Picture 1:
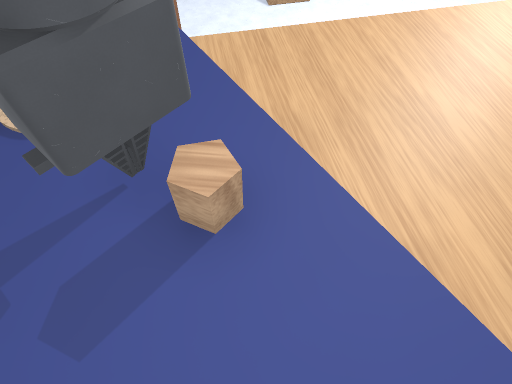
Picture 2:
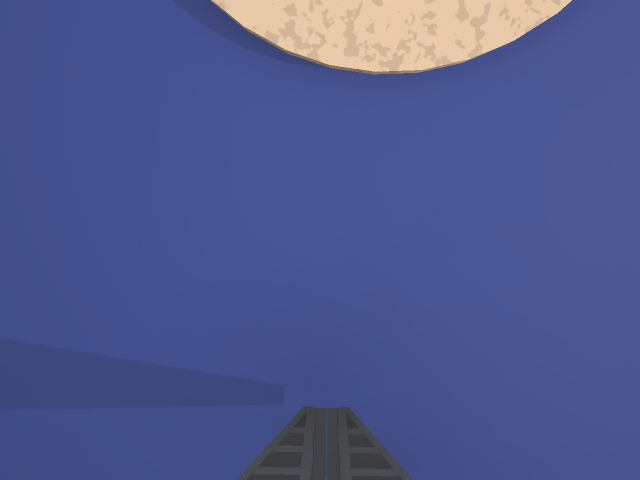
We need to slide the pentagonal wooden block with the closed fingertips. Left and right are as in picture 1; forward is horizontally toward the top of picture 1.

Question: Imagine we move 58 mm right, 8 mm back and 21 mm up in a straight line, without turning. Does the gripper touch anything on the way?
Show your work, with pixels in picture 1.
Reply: Path of the gripper's tip: (135, 171) to (214, 161)
Height above the table: 7 mm to 28 mm
After 35 mm, a finger hits the pentagonal wooden block at (176, 149).
Answer: Yes.
